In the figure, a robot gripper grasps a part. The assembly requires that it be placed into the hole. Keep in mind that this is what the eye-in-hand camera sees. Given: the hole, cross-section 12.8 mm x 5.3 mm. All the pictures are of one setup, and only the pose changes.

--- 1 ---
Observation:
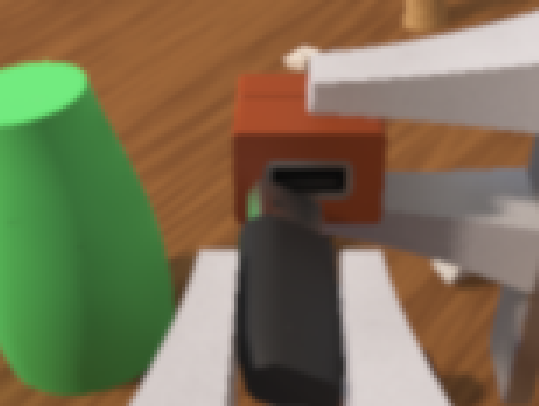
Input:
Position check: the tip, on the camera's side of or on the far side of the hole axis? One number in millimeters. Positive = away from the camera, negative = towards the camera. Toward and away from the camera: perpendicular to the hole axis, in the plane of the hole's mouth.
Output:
2.9

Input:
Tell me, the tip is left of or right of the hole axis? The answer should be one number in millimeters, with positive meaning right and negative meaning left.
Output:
-4.1

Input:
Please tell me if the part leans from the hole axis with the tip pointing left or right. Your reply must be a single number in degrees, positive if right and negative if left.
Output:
-2

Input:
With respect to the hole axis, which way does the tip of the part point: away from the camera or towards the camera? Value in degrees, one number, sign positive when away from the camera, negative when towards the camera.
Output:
-3

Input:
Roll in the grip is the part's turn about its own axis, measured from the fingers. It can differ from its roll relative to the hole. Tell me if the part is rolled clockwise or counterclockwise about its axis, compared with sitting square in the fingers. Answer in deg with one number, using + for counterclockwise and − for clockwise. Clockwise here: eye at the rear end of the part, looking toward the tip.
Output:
-28
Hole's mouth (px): (308,180)

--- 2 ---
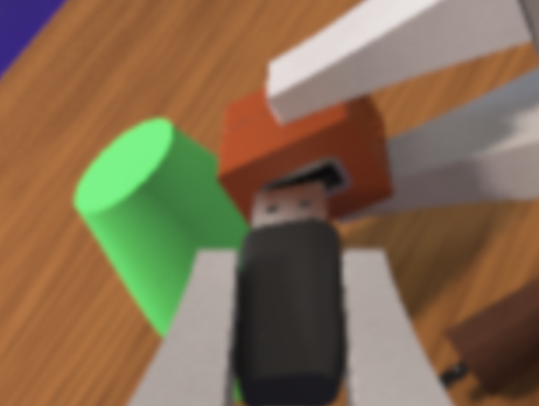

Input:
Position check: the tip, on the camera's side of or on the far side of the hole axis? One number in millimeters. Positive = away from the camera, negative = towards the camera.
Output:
0.8

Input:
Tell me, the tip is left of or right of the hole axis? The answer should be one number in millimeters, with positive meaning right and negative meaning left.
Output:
-2.4

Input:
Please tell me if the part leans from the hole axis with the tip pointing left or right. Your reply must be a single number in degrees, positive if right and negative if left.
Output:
0

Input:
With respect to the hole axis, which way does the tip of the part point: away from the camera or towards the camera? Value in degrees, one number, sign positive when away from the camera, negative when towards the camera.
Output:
0

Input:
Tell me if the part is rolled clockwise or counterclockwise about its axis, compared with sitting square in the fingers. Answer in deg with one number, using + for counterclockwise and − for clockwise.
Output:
12
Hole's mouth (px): (305,186)

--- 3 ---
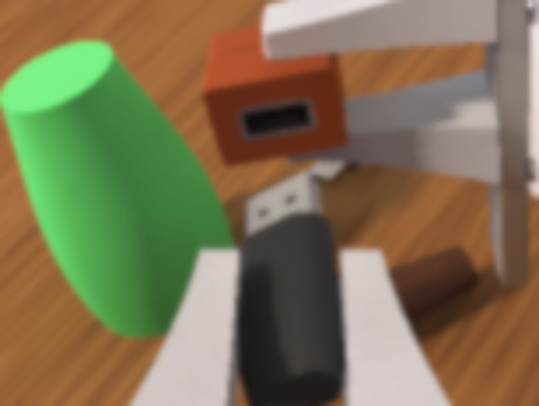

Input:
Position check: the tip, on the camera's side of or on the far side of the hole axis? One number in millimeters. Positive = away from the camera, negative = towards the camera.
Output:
-2.5

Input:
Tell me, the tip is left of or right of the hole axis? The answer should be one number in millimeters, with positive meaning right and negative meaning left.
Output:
1.4

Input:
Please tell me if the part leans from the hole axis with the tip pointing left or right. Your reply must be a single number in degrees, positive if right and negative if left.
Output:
-3

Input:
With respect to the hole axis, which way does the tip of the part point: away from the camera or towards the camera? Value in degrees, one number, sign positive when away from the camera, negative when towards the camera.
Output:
-1

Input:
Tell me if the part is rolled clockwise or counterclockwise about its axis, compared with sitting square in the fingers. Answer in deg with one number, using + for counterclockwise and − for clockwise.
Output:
32
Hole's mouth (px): (276,119)
